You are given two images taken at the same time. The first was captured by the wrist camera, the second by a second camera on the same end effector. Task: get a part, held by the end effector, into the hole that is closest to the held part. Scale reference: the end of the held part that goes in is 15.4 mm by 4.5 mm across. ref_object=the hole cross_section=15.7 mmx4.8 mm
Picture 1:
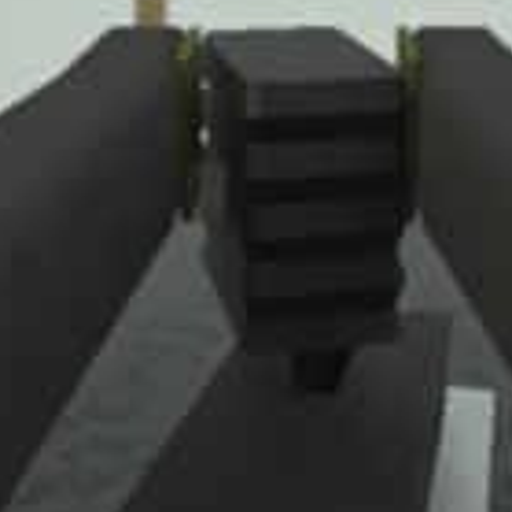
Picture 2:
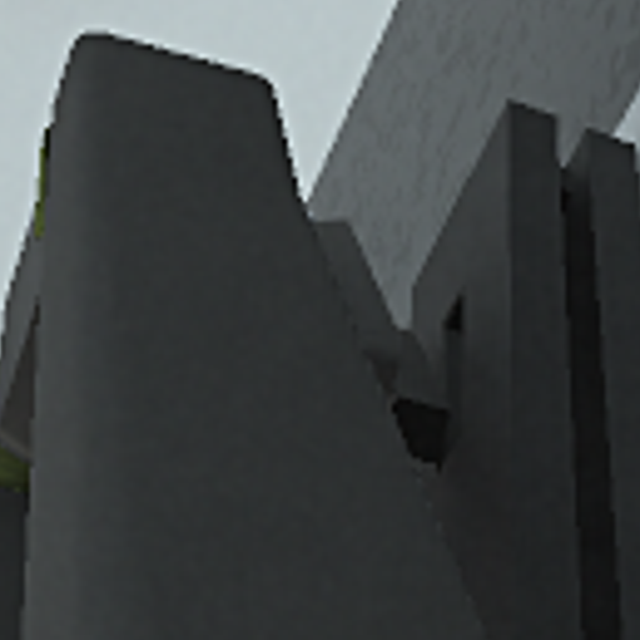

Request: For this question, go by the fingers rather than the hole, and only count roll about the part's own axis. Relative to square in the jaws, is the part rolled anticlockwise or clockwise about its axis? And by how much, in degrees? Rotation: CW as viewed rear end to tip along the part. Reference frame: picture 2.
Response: 14 degrees anticlockwise
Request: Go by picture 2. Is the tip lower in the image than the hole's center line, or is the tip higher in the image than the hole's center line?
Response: lower
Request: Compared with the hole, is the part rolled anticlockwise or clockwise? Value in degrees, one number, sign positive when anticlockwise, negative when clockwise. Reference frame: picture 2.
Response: 24
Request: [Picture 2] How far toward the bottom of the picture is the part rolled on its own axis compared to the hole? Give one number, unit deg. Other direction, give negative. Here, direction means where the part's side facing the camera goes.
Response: -24
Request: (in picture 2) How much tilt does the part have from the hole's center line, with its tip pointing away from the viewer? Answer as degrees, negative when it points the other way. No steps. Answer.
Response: 4
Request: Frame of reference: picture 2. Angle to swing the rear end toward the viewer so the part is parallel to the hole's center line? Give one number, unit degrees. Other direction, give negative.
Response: -4
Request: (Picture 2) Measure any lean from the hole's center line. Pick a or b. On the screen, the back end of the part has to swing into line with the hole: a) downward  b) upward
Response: b
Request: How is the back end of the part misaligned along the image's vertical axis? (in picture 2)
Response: Tilted down
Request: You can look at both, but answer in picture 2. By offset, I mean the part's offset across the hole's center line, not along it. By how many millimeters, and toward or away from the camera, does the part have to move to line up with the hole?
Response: 2.8 mm toward the camera.
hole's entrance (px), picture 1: (323, 365)
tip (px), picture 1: (294, 352)
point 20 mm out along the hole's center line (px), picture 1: (329, 187)
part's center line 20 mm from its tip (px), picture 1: (295, 181)
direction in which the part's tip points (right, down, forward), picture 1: [-0.01, 0.97, 0.24]
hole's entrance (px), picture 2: (450, 376)
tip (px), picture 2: (425, 395)
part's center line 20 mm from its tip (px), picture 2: (193, 328)
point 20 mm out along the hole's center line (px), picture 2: (217, 290)
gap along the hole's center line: 0.9 mm
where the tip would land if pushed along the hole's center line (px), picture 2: (435, 398)
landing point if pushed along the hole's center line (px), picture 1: (294, 360)
